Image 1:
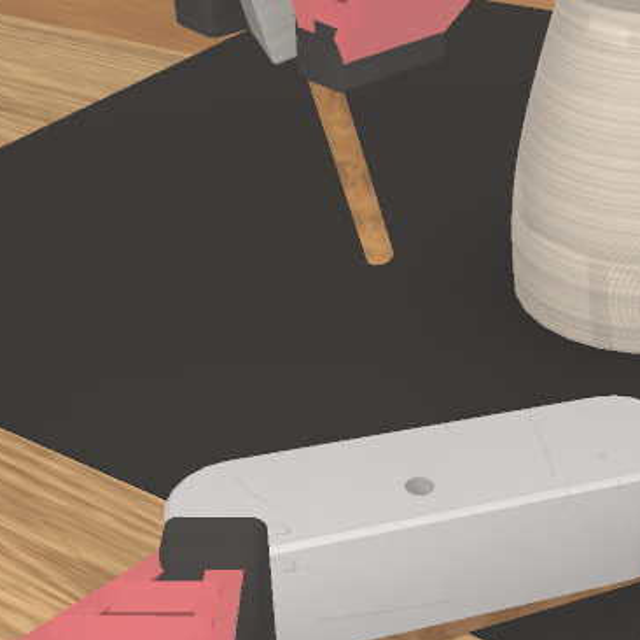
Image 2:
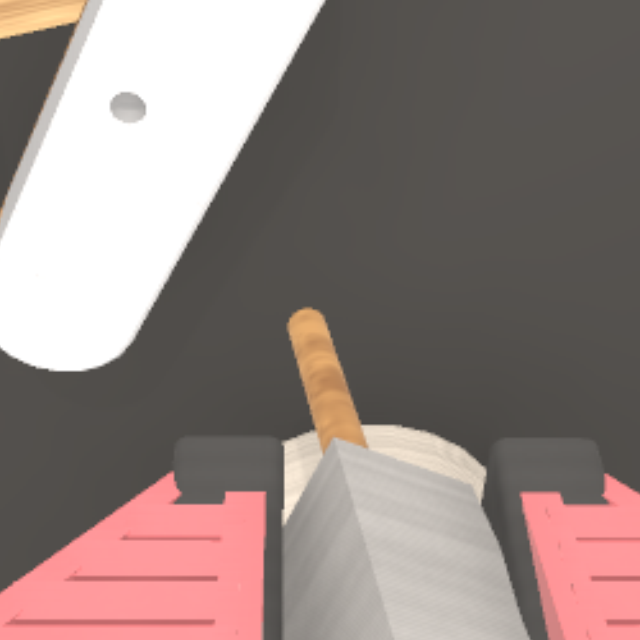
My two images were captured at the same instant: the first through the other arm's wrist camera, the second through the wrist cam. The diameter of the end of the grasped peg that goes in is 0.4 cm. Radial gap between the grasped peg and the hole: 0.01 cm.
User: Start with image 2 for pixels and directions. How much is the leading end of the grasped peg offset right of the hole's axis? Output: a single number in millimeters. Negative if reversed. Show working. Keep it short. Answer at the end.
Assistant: Tip at (306, 325), hole at (128, 107)
Gap along the axis ≈ 25.0 mm
Pushed straight in, it lands at (304, 186)
Its miss has a component of 181.1 px right
Scale that way ≈ 8.46 px/mm
Offset = 181.1 / 8.46 = 21.4 mm
So: 21.4
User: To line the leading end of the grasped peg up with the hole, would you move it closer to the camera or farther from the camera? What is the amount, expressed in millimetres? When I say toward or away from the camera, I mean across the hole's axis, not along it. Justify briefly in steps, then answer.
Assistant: Image 2: tip at (306, 325), hole at (128, 107)
Image 1: tip at (380, 256), hole at (419, 486)
Let g be the gap along the axis, d the offset away from image 2's camera, and s the offset to the right in image 2
s ≈ 21.4 mm
In image 2 it looks 18.6 mm out along the axis: 0.55 g + 0.83 d - 0.12 s = 18.6
In image 1 it looks -7.9 mm across the axis (right is positive): 0.74 d - 0.67 s = -7.9
Solving: g = 25.4 mm, d = 8.7 mm
So: closer, 8.7 mm
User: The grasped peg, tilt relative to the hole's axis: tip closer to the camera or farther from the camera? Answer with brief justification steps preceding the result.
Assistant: Tip at (306, 325)
30 mm back along its center line: (355, 484)
If it were straight, that would be at (311, 556)
The difference has a component of 62.6 px closer to the camera
At about 7.27 px/mm, that's 62.6 / 7.27 = 8.6 mm
Its tail end leans asin(8.6 / 30) = 17° that way, so its tip points farther from the camera
So: farther
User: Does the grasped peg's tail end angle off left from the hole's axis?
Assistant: no
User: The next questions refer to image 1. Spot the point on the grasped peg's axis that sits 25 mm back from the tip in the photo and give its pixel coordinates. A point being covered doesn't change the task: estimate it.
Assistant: (331, 103)
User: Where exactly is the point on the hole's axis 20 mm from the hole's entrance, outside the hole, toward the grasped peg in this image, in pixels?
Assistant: (426, 370)
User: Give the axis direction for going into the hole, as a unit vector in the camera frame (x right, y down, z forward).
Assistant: [-0.05, 0.81, 0.59]
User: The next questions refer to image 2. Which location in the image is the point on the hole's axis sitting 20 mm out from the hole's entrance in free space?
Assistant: (109, 213)
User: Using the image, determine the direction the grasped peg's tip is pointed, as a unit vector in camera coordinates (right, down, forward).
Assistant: [-0.16, -0.45, 0.88]
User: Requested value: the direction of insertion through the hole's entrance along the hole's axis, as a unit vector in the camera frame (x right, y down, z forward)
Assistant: [-0.03, -0.69, 0.73]
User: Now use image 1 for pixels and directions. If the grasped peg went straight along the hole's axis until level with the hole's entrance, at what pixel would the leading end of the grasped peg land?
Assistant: (376, 396)
